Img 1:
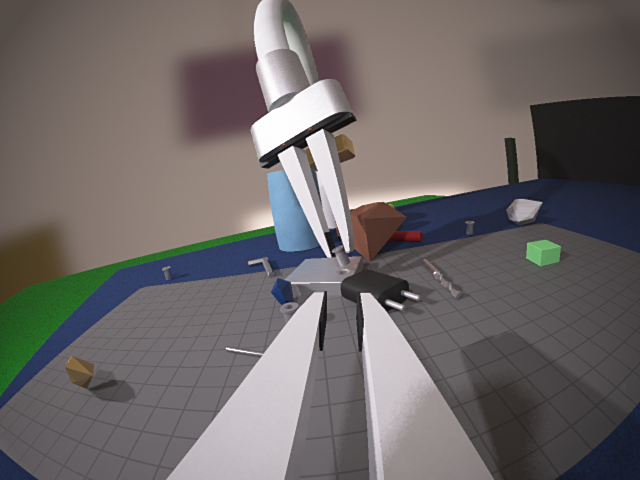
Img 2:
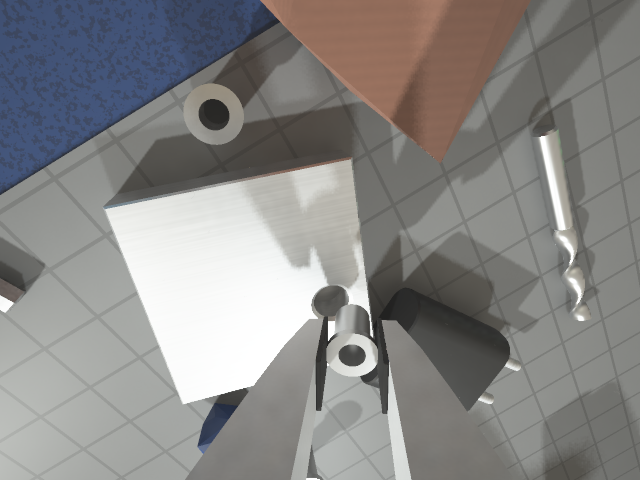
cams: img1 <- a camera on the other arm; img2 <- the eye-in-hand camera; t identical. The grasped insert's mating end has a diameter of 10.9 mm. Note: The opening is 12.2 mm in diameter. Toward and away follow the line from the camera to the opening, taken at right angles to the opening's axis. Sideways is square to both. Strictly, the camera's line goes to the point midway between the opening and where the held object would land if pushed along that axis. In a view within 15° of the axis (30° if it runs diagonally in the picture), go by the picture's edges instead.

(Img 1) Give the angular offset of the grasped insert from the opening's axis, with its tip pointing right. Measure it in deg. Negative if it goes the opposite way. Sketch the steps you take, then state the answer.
Tip at [345, 264]
10 mm back along its center line: [341, 255]
If it were straight, that would be at [344, 254]
The difference has a component of 2.6 px left
At about 1.02 px/mm, that's 2.6 / 1.02 = 2.5 mm
Its tail end leans asin(2.5 / 10) = 14° that way, so its tip points right
Final answer: 14

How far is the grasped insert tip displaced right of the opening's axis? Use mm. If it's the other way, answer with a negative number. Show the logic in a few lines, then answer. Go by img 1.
Tip at [345, 264], opening at [342, 271]
Gap along the axis ≈ 8.7 mm
Pushed straight in, it lands at [346, 272]
Its miss has a component of 3.6 px right
Scale that way ≈ 1.0 px/mm
Offset = 3.6 / 1.0 = 3.6 mm
Final answer: 3.6

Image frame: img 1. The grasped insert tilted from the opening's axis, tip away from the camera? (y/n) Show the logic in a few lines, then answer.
If it were straight, the grasped insert would be seen about 71° from end-on
It's seen about 77° from end-on
Its tail end leans 77 - 71 = 6° away from the camera, so its tip points towards the camera
Final answer: No

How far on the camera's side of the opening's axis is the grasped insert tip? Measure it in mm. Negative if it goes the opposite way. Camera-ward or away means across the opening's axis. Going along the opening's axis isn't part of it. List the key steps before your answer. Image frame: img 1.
Img 1: tip at [345, 264], opening at [342, 271]
Img 2: tip at [352, 318], opening at [332, 303]
Let g be the gap along the axis, d the offset away from img 1's camera, and s the offset to the right in img 1
s ≈ 3.7 mm
In img 1 it looks 7.0 mm out along the axis: 0.93 g + 0.36 d = 7.0
In img 2 it looks 7.1 mm out along the axis: 0.56 g - 0.83 d - 0.04 s = 7.1
Solving: g = 8.6 mm, d = -2.9 mm
Final answer: 2.9

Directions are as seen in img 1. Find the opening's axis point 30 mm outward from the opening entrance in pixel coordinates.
[338, 243]

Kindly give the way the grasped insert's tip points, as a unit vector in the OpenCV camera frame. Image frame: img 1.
[0.39, 0.92, 0.10]

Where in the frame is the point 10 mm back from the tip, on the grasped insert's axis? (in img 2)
[352, 338]

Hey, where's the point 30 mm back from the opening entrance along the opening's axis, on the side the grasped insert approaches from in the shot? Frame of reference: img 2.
[357, 361]

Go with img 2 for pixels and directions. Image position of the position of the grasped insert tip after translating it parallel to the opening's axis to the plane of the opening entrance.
[345, 304]

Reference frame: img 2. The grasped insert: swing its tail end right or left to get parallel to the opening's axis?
Right

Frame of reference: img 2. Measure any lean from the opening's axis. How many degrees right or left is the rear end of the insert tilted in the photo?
15° left.
